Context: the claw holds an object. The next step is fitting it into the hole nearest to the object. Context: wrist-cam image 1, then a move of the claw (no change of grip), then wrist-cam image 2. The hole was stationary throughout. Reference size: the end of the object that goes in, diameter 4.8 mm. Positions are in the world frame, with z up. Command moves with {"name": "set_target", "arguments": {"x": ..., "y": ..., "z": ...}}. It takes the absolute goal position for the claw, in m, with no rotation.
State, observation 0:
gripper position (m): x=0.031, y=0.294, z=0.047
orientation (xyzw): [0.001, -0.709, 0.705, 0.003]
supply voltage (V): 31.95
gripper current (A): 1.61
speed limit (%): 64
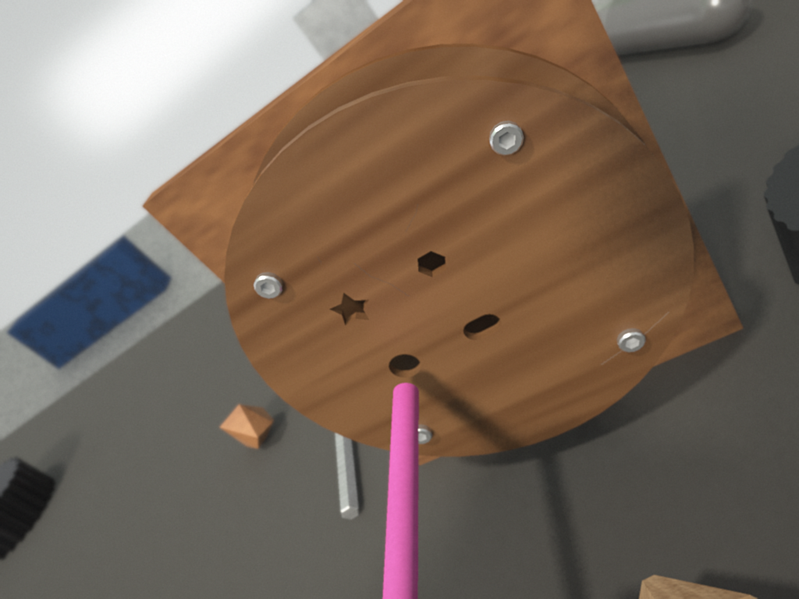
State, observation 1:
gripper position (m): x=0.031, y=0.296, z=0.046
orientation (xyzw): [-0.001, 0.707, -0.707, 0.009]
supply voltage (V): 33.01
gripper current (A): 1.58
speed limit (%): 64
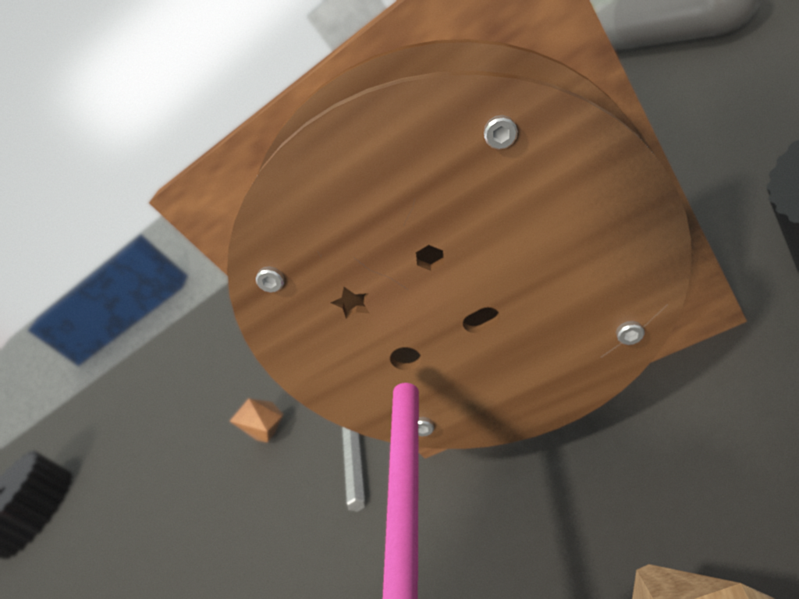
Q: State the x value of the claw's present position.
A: 0.031

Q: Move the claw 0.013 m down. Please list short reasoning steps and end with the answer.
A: Now at x=0.031, y=0.296, z=0.046
Move by x=0.000, y=0.000, z=-0.013
x: 0.031 + 0.000 = 0.031
y: 0.296 + 0.000 = 0.296
z: 0.046 - 0.013 = 0.033
Answer: {"name": "set_target", "arguments": {"x": 0.031, "y": 0.296, "z": 0.033}}
